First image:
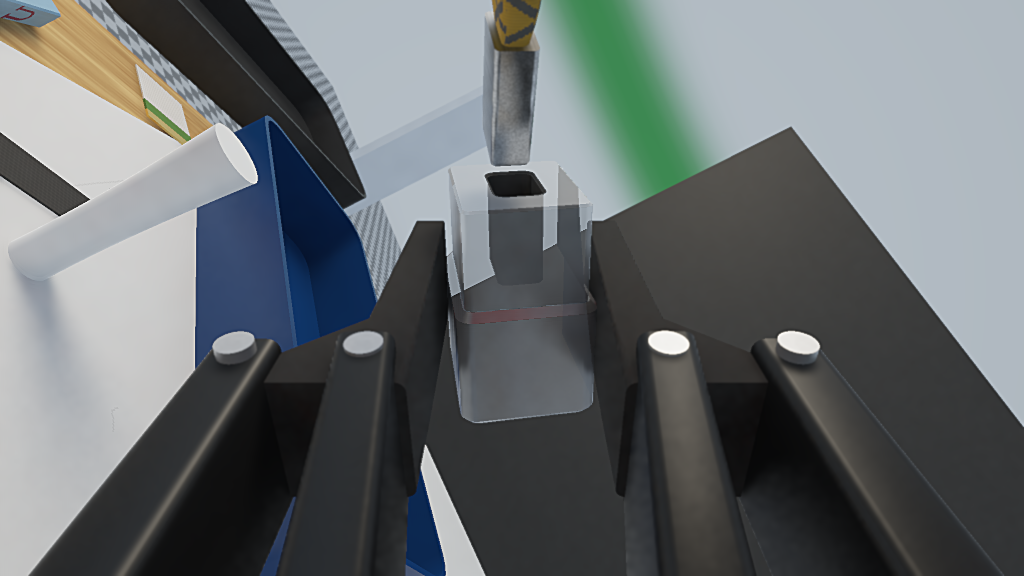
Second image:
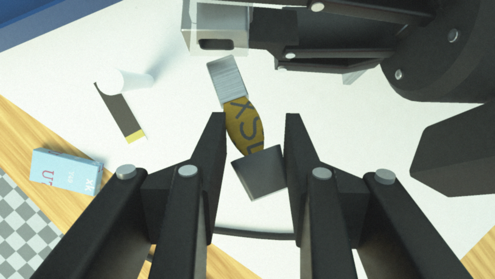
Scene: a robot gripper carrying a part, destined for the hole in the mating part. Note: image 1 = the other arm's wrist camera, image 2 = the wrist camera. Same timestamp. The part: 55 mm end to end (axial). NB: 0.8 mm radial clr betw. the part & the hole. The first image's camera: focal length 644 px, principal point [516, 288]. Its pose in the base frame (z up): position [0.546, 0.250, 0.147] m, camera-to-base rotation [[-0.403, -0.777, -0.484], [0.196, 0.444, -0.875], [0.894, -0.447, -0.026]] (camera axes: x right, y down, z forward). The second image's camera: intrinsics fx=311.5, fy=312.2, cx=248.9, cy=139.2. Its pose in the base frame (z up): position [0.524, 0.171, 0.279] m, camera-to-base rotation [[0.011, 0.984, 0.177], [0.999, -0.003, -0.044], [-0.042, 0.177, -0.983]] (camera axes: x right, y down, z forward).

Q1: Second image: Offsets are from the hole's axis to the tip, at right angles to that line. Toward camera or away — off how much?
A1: 1.4 mm away from the camera.

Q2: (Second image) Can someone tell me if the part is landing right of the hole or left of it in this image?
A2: It's landing right of it.

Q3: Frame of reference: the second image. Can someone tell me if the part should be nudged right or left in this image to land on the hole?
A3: It should be nudged left.

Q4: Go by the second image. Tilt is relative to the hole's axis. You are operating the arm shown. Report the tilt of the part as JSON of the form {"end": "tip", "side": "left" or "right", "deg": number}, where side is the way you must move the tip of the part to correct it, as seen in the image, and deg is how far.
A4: {"end": "tip", "side": "right", "deg": 21}

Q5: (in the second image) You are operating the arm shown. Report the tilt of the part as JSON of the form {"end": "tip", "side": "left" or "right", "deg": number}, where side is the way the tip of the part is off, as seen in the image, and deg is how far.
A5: {"end": "tip", "side": "left", "deg": 21}

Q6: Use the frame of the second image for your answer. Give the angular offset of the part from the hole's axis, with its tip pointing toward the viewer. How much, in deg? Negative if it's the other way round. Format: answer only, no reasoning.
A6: -4

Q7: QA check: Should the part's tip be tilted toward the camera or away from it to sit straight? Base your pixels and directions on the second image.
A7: The tip should be tilted 4° toward the camera.

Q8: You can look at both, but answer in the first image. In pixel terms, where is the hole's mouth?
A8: [514, 183]

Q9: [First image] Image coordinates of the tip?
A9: [505, 144]

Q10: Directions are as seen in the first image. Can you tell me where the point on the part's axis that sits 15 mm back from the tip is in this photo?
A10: [510, 50]

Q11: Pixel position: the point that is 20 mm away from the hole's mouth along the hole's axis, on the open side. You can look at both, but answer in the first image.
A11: [512, 49]

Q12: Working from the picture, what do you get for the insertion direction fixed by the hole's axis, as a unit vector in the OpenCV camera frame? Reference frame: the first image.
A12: [0.01, 0.90, 0.44]

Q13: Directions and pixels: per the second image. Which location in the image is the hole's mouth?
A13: [216, 44]

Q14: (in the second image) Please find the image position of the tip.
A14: [219, 61]

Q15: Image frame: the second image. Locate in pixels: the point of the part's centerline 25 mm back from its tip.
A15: [241, 118]

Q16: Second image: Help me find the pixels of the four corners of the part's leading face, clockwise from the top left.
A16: [205, 62], [232, 54], [233, 61], [207, 69]

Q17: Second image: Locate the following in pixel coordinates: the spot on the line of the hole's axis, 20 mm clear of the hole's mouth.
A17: [214, 92]

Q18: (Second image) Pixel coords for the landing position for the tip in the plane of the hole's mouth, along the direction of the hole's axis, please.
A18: [220, 46]

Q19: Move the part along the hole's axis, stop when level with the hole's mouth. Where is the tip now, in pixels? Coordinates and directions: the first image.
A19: [505, 186]
